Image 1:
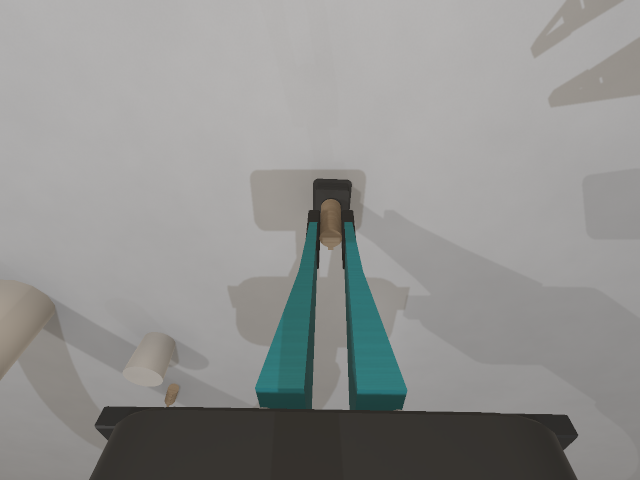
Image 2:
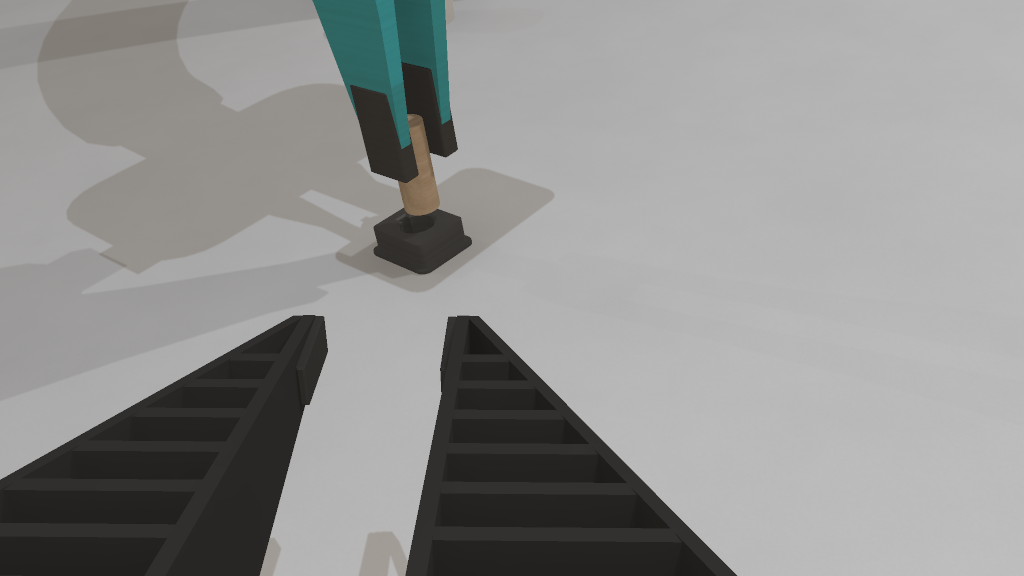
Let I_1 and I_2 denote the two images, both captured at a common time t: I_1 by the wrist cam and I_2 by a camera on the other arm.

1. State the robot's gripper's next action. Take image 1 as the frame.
Roll the grasped workpiece 2° clockwise, as seen from its rear end. Shift the grasped workpiece 4.3 mm away from the viewer. Then push it straight in.
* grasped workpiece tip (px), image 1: [330, 207]
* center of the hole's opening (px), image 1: [331, 206]
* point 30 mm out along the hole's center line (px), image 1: [331, 236]
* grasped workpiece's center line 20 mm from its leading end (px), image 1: [330, 226]
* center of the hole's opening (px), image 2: [416, 222]
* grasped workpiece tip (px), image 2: [422, 205]
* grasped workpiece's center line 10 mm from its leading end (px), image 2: [416, 179]
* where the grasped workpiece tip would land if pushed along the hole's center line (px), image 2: [426, 225]
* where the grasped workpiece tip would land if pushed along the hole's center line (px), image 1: [330, 200]
